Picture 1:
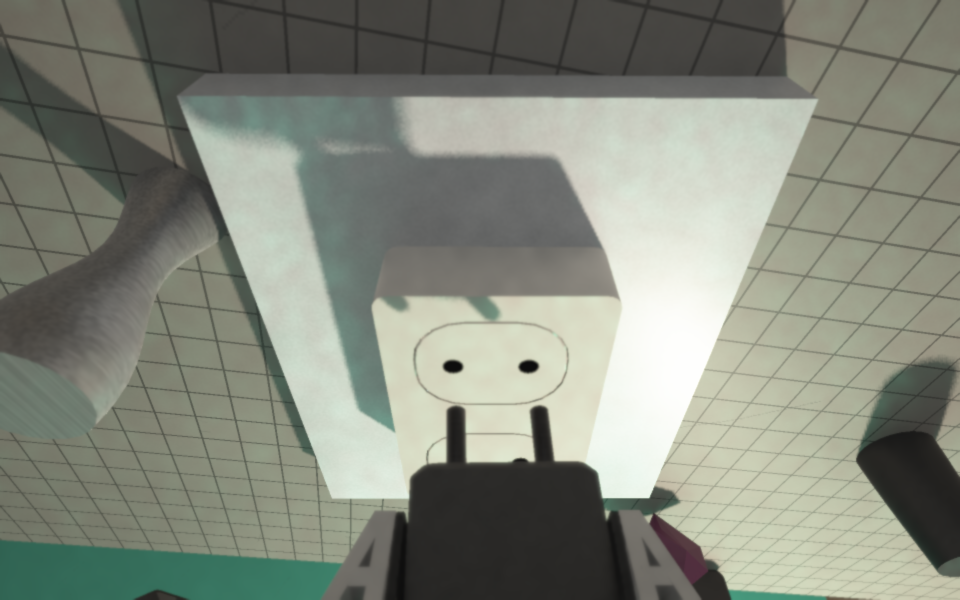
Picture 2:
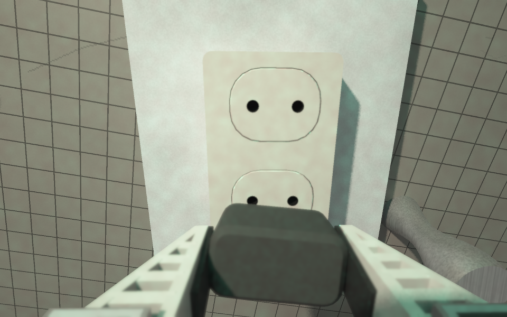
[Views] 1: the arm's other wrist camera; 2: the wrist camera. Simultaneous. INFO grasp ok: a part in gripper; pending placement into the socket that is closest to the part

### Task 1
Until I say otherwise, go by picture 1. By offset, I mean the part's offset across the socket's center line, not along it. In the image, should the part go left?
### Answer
Yes
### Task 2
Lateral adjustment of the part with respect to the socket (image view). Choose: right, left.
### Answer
Left
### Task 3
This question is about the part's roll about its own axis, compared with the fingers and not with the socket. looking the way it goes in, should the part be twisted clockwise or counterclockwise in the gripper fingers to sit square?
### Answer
counterclockwise
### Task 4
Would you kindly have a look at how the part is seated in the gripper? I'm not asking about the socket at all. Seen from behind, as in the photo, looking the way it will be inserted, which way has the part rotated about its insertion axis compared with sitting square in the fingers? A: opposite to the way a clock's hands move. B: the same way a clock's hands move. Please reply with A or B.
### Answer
B
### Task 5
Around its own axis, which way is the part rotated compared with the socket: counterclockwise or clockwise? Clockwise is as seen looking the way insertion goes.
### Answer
clockwise
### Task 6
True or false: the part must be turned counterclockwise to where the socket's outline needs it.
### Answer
True
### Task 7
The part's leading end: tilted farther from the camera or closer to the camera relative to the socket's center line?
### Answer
closer
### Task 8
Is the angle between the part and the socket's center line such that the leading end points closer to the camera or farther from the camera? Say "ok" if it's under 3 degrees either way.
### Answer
closer
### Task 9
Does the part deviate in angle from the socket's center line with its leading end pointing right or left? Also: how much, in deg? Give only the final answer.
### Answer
left, 2.1 degrees
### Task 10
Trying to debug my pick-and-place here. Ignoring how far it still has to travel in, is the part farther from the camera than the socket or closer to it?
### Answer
Closer
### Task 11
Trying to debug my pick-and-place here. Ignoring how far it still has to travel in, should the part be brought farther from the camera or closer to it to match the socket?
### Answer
Farther
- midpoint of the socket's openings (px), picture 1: (490, 366)
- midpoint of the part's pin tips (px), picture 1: (497, 408)
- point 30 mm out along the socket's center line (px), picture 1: (492, 476)
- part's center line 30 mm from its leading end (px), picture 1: (506, 552)
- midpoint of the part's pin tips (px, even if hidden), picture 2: (271, 219)
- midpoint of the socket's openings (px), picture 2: (272, 201)
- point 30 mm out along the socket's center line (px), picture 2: (278, 238)
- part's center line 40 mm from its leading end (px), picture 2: (276, 266)
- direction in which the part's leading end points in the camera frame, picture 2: [0.02, -0.10, 0.99]
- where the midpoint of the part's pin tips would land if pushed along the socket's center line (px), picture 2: (269, 204)
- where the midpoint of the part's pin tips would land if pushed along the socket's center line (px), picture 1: (496, 362)
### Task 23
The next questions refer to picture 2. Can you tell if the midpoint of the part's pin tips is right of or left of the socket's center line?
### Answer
left
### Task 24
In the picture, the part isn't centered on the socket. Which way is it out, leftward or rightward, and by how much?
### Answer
Leftward, 1.6 mm
